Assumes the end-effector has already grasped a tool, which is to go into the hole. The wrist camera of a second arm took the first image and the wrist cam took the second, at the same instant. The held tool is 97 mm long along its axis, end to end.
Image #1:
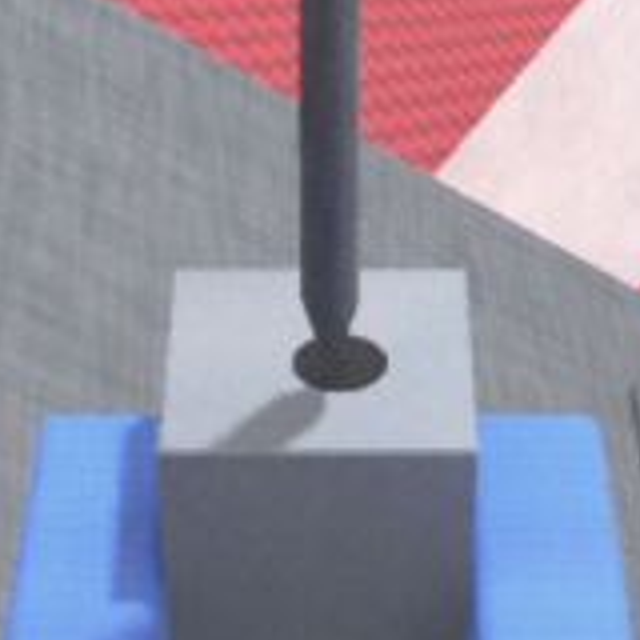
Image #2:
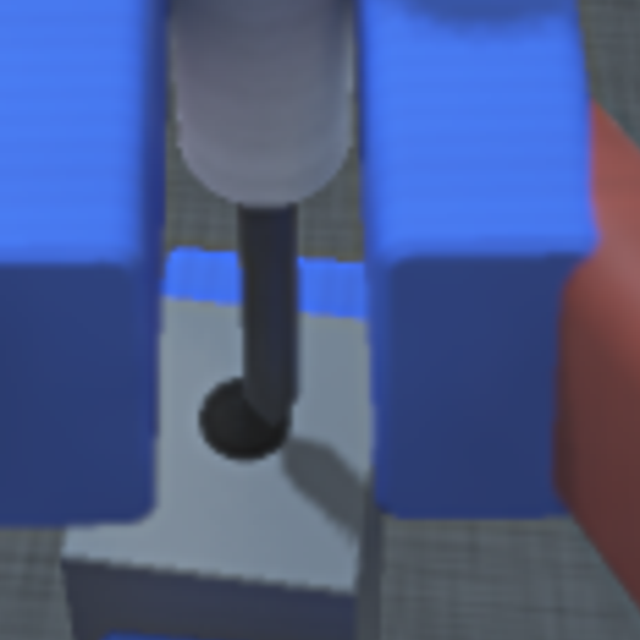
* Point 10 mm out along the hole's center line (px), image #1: x=339, y=228
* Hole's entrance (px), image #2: x=245, y=419
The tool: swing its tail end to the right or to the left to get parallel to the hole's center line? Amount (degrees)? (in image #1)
0°
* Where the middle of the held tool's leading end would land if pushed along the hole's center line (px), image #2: x=273, y=430
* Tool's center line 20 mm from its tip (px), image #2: x=269, y=281
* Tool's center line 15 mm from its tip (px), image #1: x=330, y=160
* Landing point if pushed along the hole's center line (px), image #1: x=330, y=381
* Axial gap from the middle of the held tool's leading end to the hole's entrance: 1 mm
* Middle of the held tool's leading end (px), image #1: x=330, y=369
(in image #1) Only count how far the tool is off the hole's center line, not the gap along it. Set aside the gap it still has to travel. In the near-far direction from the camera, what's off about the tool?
It's too near the camera.
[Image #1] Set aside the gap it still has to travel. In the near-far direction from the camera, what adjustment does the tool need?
Move it farther from the camera.
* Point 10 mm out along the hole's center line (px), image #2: x=242, y=351
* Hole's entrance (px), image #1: x=339, y=362
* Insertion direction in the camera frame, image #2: [0.01, 0.57, 0.82]
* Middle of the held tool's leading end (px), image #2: x=273, y=424
